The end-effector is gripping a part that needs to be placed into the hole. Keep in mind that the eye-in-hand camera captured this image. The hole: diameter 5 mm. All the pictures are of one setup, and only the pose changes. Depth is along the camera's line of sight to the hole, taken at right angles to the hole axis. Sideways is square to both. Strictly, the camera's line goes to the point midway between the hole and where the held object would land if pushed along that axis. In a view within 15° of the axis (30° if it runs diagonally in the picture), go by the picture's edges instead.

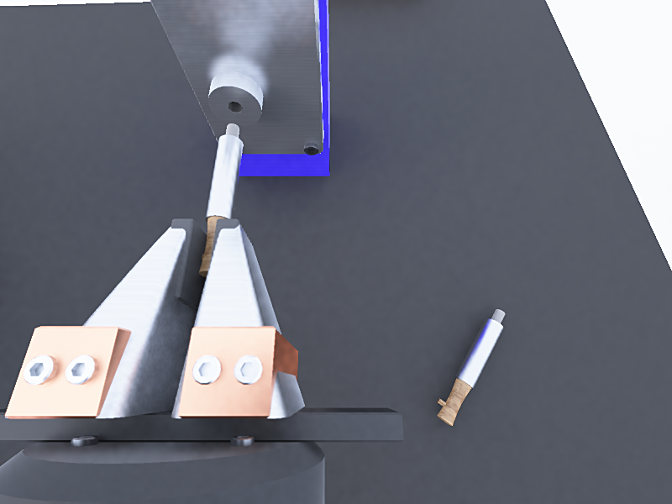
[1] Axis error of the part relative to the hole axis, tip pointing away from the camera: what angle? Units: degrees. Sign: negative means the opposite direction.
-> 0

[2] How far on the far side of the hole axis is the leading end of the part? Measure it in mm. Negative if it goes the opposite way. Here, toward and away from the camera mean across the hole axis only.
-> 1.4
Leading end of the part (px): (233, 127)

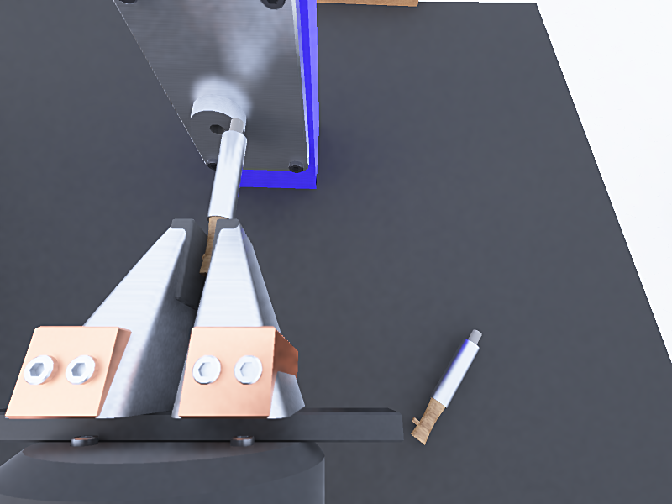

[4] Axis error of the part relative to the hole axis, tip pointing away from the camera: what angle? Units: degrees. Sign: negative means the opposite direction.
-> -3

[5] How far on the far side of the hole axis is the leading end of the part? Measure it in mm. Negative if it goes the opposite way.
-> -7.4
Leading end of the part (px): (237, 122)

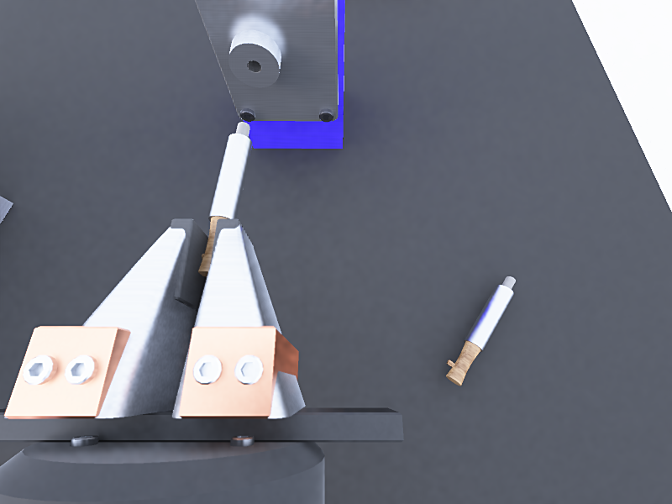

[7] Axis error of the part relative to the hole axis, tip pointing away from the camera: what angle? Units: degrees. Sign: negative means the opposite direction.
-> -2

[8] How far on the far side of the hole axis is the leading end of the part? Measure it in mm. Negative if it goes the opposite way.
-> 3.7
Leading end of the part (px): (244, 126)
